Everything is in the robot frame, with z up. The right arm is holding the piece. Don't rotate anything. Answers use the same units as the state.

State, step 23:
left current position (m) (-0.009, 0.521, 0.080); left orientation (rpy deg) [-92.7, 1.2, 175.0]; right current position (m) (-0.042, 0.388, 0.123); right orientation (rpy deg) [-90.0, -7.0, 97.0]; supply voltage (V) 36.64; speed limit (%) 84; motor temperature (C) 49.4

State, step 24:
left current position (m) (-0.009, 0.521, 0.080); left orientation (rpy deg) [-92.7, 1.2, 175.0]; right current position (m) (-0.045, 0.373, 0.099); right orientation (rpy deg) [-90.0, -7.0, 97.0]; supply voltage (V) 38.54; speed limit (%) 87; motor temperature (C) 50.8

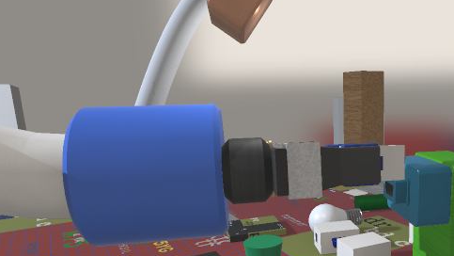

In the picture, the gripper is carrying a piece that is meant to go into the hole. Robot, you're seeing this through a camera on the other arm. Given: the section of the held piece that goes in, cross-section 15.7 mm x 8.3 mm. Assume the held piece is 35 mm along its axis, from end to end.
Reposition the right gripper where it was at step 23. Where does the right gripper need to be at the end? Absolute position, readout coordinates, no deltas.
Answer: (-0.042, 0.388, 0.123)
